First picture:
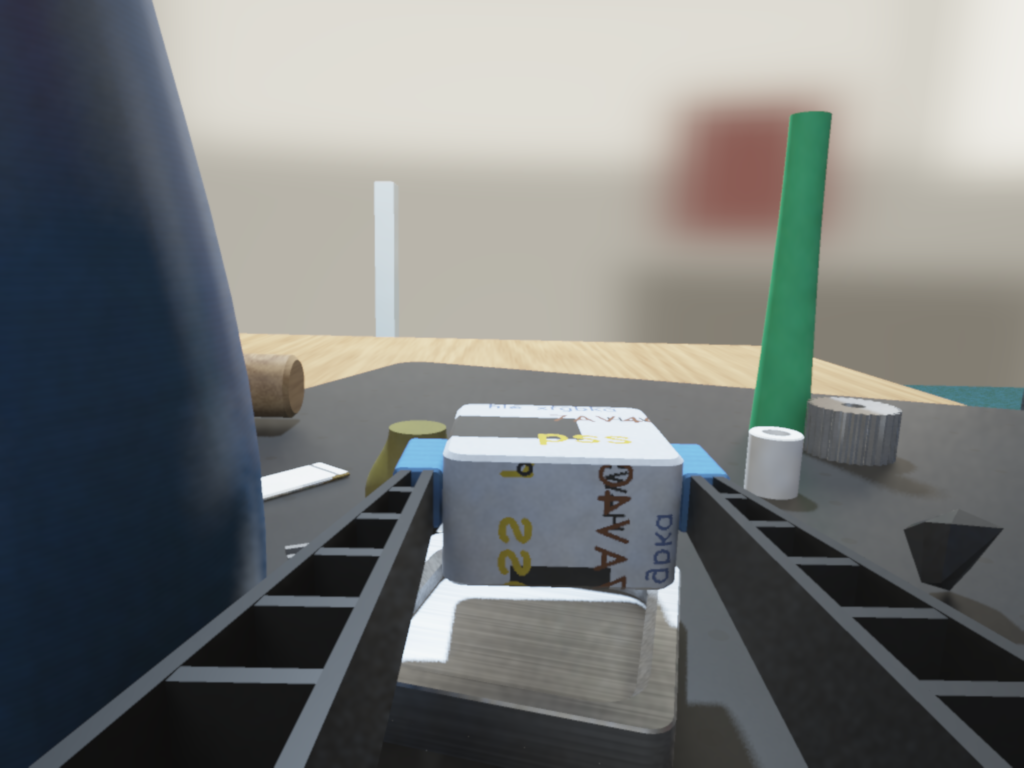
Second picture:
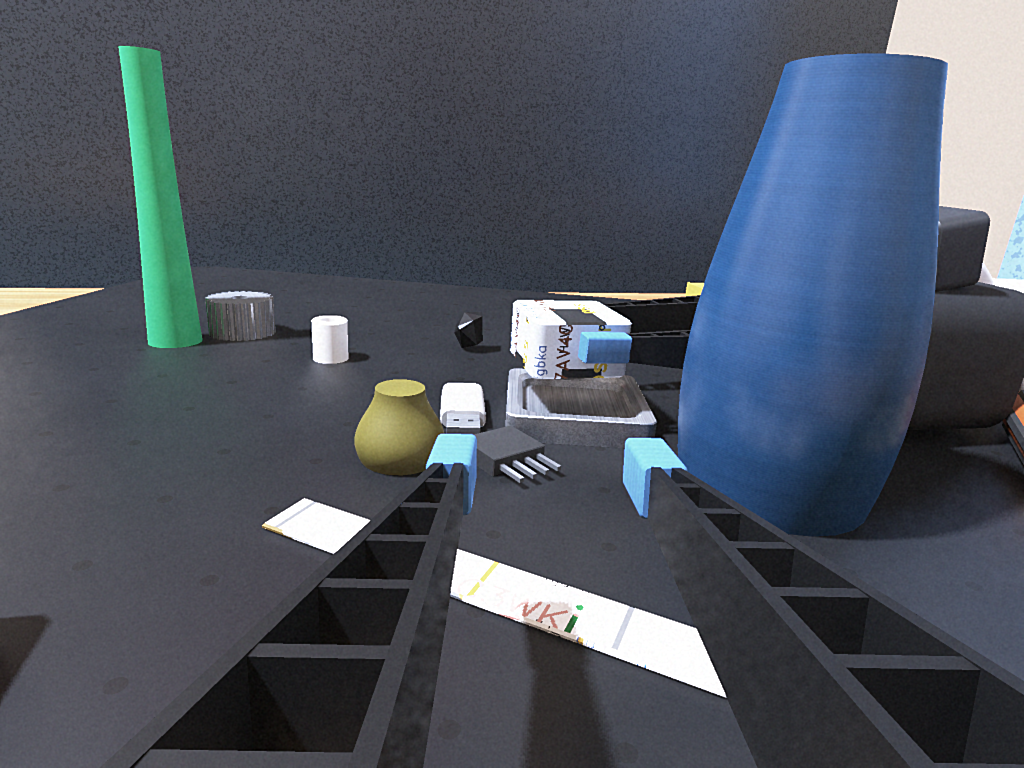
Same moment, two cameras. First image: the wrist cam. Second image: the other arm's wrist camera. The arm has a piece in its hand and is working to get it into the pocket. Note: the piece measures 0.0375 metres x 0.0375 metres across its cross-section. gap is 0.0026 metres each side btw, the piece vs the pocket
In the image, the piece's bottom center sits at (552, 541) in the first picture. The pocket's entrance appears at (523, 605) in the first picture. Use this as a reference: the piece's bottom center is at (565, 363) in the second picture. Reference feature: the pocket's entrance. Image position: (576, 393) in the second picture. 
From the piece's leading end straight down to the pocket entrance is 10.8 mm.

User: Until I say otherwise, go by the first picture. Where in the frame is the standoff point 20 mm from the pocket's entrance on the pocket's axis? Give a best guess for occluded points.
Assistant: (526, 500)
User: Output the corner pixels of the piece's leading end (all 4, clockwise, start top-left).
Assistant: (461, 504), (632, 508), (673, 590), (445, 585)
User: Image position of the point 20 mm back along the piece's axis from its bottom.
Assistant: (556, 435)
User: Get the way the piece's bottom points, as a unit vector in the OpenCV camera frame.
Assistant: [-0.03, 0.98, 0.18]
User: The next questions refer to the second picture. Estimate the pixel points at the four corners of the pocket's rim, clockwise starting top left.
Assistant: (522, 372), (621, 379), (639, 416), (522, 409)
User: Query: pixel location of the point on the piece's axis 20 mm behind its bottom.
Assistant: (569, 314)
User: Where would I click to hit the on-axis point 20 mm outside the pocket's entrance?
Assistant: (581, 344)
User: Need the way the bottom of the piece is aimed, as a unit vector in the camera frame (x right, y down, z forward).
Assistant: [-0.06, 0.94, 0.33]
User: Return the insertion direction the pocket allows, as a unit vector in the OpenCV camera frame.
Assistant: [-0.06, 0.94, 0.33]
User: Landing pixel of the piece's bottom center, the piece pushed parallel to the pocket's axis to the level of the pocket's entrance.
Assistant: (562, 388)
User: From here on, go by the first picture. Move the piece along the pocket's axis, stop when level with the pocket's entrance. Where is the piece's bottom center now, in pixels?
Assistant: (550, 595)
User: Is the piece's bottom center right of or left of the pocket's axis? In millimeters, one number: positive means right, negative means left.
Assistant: +5
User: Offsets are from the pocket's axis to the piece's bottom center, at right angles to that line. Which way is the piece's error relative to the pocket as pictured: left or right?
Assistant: Right
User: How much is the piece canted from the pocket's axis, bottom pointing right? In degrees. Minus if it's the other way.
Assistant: 0
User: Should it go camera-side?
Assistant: Yes.
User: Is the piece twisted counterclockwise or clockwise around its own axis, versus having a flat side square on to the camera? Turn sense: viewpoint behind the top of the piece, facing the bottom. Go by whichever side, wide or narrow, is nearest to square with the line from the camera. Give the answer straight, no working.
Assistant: Counterclockwise
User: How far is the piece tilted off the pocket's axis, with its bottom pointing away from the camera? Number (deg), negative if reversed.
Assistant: 0
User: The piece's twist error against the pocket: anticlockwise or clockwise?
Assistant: The twist error is anticlockwise.
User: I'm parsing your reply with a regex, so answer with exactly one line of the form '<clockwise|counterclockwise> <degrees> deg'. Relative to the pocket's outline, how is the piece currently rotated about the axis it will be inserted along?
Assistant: counterclockwise 15 deg
